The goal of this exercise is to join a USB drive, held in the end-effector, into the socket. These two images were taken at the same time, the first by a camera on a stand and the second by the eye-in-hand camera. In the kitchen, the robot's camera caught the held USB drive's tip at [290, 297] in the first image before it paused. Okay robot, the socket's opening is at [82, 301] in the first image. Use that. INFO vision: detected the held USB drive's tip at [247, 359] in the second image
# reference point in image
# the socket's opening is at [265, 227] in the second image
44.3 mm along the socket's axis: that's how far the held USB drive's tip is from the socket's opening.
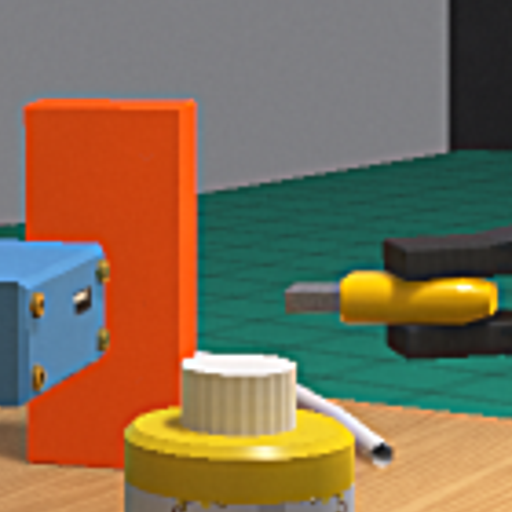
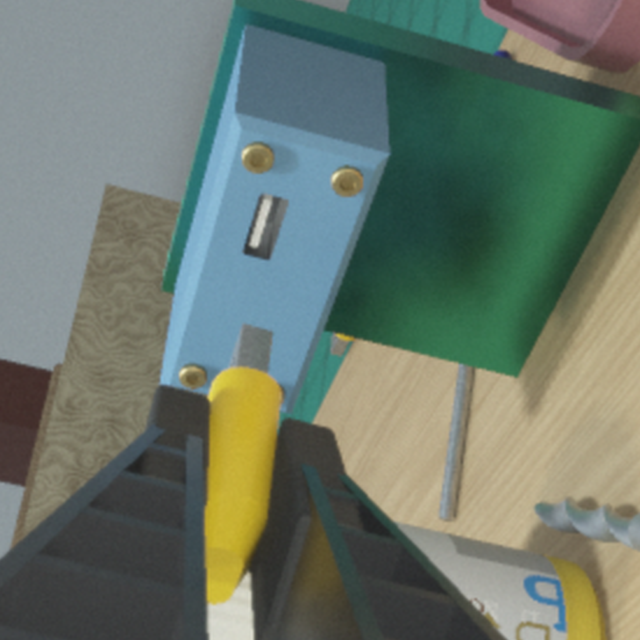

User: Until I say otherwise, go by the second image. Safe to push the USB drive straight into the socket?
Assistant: Not yet. Tilt the USB drive's tail end 2 degrees right, pivoting on its tip. Move the USB drive 1.1 mm right and 5.9 mm farther from the camera. Then slide it straight in.
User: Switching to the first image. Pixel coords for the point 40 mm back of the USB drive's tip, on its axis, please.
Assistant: [482, 298]
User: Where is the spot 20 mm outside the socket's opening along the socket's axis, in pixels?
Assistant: [172, 305]
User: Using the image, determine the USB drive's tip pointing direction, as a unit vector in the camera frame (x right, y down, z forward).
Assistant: [-0.91, 0.02, 0.41]
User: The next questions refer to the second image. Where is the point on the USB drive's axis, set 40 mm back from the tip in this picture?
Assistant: [216, 562]
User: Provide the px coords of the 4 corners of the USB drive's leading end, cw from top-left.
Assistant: [242, 321], [274, 330], [252, 394], [222, 386]
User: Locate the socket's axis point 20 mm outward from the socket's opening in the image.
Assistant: [260, 295]
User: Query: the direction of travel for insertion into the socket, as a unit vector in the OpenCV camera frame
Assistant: [0.04, -0.69, 0.73]
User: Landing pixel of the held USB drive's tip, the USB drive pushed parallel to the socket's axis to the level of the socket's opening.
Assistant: [261, 196]
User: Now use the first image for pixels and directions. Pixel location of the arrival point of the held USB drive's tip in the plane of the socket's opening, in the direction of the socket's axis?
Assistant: [90, 287]
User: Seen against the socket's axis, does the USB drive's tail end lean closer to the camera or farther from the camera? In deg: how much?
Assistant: 0 degrees
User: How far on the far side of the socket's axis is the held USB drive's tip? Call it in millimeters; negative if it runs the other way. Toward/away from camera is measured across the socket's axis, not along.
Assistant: +5.2
